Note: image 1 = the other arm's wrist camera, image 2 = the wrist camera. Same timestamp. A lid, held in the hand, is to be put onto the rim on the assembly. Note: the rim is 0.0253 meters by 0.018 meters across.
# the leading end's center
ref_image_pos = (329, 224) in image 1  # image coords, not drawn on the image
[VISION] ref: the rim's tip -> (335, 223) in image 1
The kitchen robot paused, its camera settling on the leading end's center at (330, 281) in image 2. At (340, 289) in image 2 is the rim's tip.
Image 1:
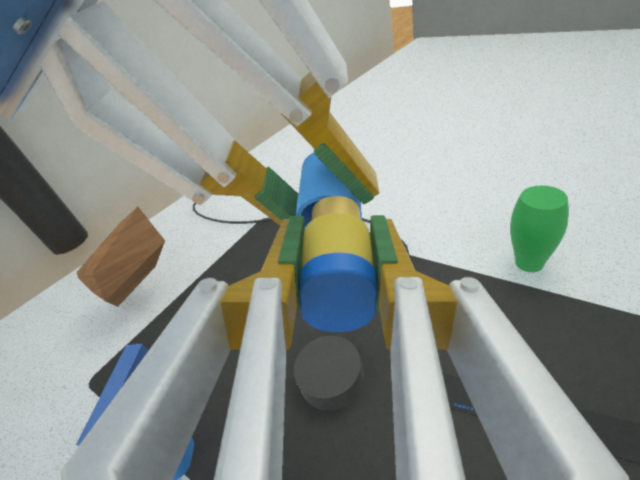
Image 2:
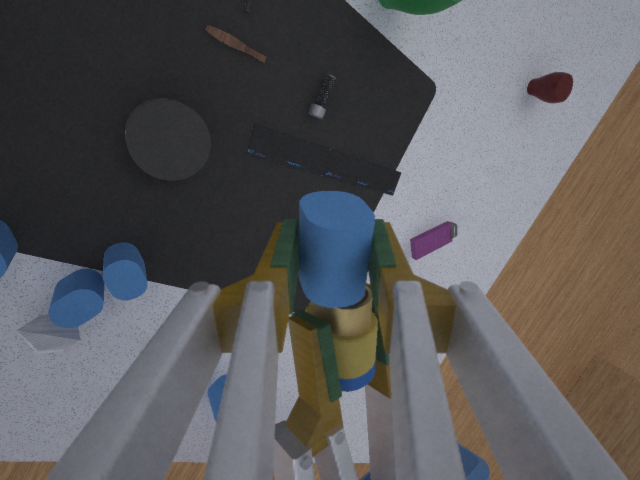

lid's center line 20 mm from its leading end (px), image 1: (330, 192)
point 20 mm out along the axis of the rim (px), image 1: (335, 192)
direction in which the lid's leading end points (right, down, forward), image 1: [-0.02, 0.73, -0.68]
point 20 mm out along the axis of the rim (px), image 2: (341, 242)
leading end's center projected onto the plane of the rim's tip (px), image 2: (330, 287)
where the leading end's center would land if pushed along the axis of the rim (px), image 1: (329, 229)

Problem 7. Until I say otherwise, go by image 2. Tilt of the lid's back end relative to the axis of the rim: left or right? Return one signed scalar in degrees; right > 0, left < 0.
3.8

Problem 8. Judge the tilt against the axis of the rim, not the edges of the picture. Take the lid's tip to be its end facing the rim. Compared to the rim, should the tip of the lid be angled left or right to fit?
Right.

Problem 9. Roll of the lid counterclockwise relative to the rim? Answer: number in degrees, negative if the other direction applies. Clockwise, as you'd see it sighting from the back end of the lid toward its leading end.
-22.9

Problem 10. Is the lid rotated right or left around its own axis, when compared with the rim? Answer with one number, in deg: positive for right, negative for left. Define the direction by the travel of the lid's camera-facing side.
-22.9

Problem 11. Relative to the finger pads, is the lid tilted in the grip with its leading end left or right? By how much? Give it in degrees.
left, 3.8°

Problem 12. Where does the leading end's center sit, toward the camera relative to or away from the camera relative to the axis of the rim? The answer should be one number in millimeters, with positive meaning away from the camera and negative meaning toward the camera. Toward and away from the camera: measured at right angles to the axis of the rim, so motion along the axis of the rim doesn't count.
0.9

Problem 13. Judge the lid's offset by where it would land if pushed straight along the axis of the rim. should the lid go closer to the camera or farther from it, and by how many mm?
closer to the camera, 0.9 mm

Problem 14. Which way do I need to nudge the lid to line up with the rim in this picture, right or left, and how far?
Right, 3.8 mm

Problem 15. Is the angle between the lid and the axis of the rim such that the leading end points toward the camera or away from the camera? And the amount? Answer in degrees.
away, 2.2°

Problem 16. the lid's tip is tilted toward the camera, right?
no

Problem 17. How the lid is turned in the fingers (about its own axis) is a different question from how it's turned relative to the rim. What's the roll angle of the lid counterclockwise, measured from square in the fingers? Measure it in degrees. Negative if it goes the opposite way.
16.0

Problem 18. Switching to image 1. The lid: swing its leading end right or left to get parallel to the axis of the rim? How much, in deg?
right, 1.5°

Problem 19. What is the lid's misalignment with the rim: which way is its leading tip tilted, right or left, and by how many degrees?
Left, 1.5 degrees
